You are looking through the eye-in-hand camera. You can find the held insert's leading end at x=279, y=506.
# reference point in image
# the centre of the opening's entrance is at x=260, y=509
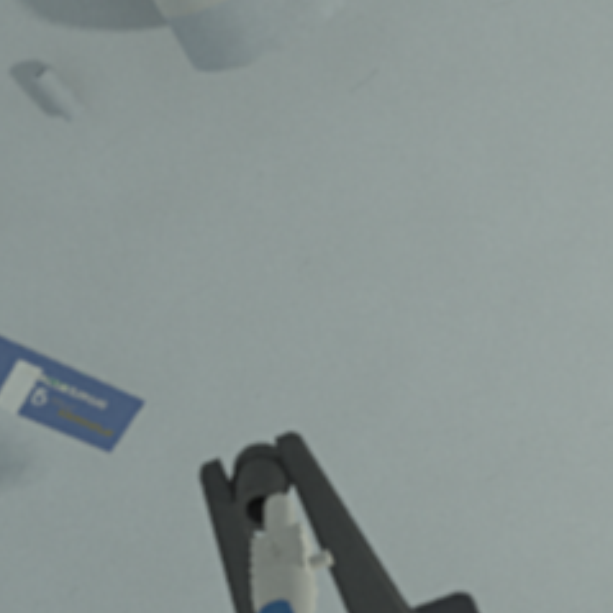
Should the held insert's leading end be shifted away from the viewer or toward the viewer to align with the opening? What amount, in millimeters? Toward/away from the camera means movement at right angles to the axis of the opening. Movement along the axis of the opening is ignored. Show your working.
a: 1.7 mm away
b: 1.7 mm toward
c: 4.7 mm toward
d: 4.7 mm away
Tip at x=279, y=506, opening at x=260, y=509
Gap along the axis ≈ 9.4 mm
Pushed straight in, it lands at x=279, y=488
Its miss has a component of 21.4 px toward the viewer
Scale that way ≈ 4.58 px/mm
Offset = 21.4 / 4.58 = 4.7 mm
=> d

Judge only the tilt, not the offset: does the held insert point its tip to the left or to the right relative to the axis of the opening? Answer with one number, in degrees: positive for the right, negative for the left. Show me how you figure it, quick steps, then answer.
Tip at x=279, y=506
30 mm back along its center line: x=284, y=585
If it were straight, that would be at x=279, y=575
The difference has a component of 4.5 px to the right
At about 6.05 px/mm, that's 4.5 / 6.05 = 0.7 mm
Its rear end leans asin(0.7 / 30) = 1° that way, so its tip points to the left
=> -1

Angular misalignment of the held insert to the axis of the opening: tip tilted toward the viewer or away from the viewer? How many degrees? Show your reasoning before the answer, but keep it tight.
Tip at x=279, y=506
30 mm back along its center line: x=284, y=585
If it were straight, that would be at x=279, y=575
The difference has a component of 11.0 px away from the viewer
At about 5.47 px/mm, that's 11.0 / 5.47 = 2.0 mm
Its rear end leans asin(2.0 / 30) = 4° that way, so its tip points toward the viewer
=> Toward, 4°
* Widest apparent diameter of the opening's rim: 31 px
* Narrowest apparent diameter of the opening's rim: 28 px
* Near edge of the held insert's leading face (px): x=280, y=493
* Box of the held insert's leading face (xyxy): [265, 493, 293, 519]
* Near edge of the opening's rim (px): x=260, y=495
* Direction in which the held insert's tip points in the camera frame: [-0.03, -0.38, 0.92]
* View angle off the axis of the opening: 22°
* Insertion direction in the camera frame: [0.00, -0.32, 0.95]
